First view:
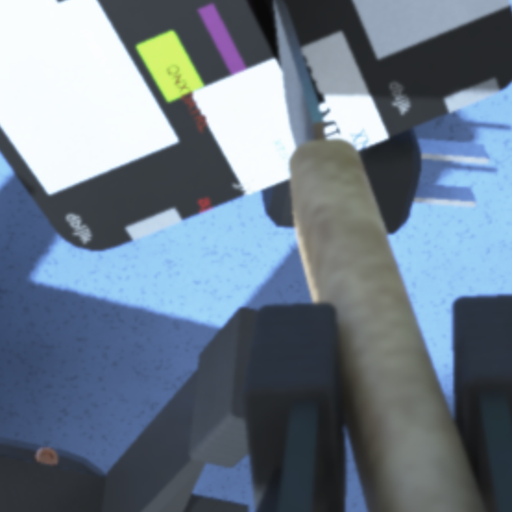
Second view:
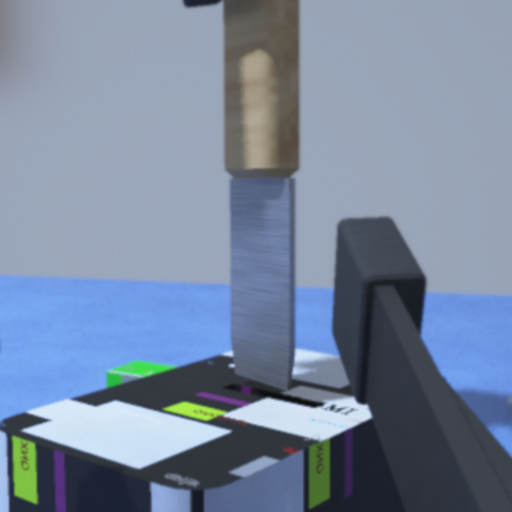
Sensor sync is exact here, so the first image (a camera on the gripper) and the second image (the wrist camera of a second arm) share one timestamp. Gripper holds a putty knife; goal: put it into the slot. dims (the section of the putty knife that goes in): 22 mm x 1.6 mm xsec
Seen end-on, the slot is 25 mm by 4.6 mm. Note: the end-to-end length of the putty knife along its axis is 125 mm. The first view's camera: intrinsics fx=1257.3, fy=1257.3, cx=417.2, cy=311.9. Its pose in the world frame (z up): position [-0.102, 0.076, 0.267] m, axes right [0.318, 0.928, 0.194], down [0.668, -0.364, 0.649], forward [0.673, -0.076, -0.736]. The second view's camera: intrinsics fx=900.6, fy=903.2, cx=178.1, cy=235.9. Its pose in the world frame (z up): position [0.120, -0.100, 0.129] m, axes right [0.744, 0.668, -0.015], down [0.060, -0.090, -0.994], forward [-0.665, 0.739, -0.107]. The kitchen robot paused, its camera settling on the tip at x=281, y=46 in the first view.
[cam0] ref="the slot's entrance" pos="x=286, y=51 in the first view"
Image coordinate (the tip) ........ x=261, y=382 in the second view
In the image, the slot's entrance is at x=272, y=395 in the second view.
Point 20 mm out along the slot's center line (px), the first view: x=300, y=113
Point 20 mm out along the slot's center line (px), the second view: x=271, y=304
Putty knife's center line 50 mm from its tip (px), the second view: x=261, y=152
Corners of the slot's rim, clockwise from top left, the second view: x=221, y=387, x=233, y=383, x=326, y=403, x=314, y=408
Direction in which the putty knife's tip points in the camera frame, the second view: [0.01, 1.00, 0.06]
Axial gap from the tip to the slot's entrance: 3 mm
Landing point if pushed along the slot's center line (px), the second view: x=261, y=393
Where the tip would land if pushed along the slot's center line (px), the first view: x=279, y=38
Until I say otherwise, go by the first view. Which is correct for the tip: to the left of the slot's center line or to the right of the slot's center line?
Left
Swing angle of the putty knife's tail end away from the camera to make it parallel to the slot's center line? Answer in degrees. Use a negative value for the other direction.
+2
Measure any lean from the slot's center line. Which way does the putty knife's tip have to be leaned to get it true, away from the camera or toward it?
Toward
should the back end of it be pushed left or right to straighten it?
left
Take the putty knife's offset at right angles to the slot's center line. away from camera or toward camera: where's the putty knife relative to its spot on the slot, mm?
toward camera, 3 mm
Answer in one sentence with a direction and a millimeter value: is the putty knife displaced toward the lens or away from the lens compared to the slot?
It is displaced 3 mm toward the lens.
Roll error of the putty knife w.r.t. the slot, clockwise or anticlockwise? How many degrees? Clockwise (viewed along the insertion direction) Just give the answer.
Clockwise, 18 degrees
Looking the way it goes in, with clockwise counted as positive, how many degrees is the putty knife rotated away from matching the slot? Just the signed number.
+18
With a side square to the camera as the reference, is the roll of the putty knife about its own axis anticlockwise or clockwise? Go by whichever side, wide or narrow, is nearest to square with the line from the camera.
Clockwise
